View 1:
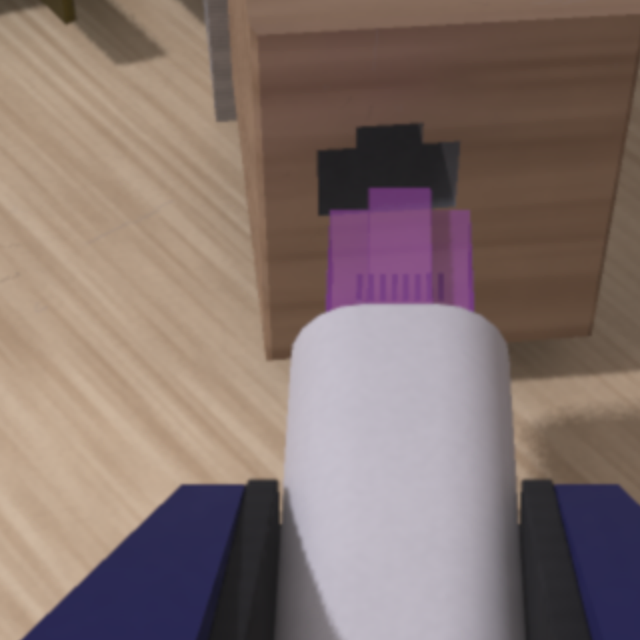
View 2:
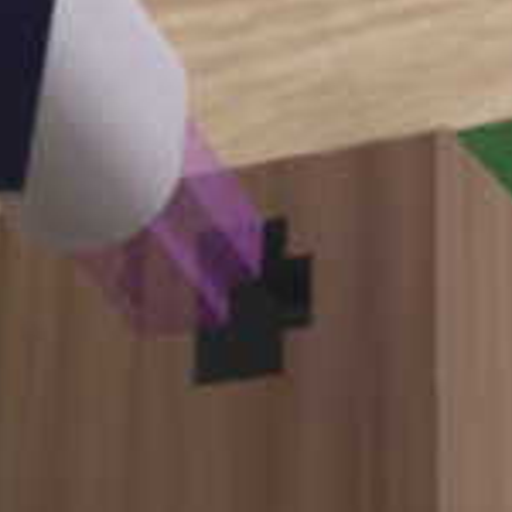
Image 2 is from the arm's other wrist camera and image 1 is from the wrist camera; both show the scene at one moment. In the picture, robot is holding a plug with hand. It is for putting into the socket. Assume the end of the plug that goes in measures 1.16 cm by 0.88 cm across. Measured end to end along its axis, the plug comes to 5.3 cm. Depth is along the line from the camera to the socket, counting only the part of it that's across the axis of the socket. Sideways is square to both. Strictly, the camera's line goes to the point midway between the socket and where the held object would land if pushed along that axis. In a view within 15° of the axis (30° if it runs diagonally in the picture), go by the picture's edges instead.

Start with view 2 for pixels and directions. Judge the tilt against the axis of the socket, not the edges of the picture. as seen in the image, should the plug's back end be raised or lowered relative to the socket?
it should be lowered.
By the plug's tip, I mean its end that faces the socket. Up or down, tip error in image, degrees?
Down 8°
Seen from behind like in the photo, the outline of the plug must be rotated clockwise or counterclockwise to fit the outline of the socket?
clockwise
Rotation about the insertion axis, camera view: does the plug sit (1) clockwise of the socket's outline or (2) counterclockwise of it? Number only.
2
